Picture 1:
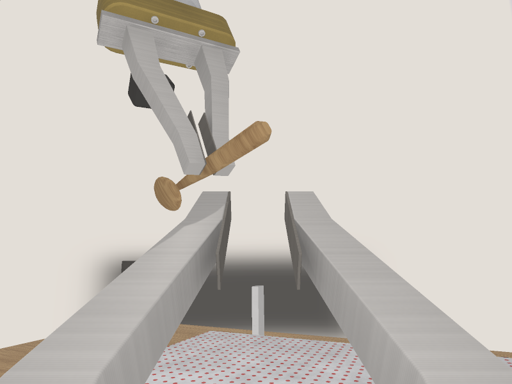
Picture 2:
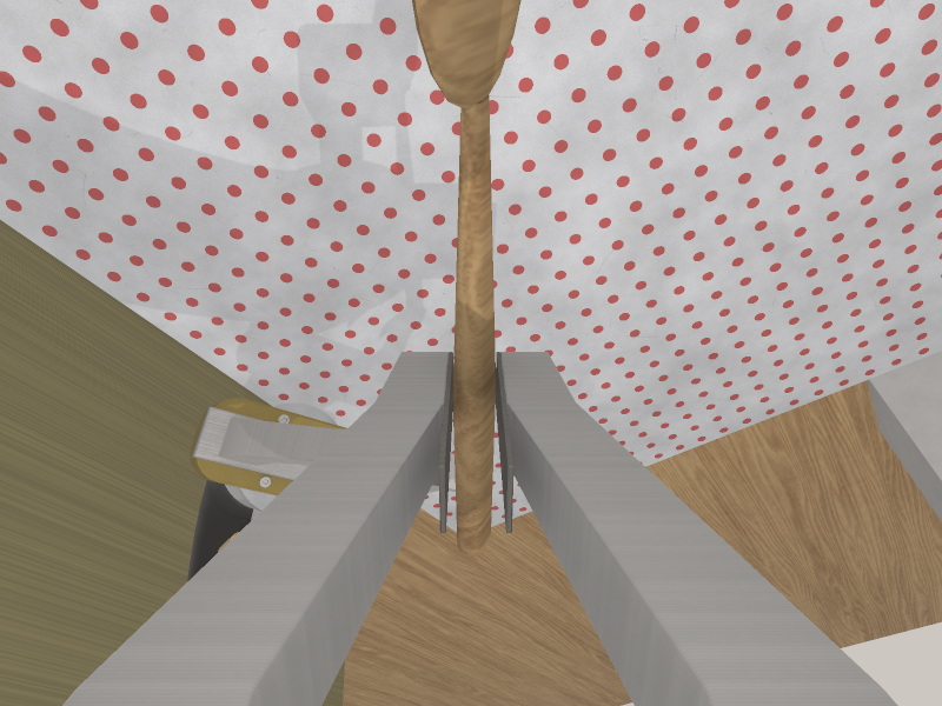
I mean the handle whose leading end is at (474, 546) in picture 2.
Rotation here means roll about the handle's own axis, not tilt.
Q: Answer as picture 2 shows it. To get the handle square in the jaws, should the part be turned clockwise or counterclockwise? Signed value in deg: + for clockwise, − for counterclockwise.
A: -29
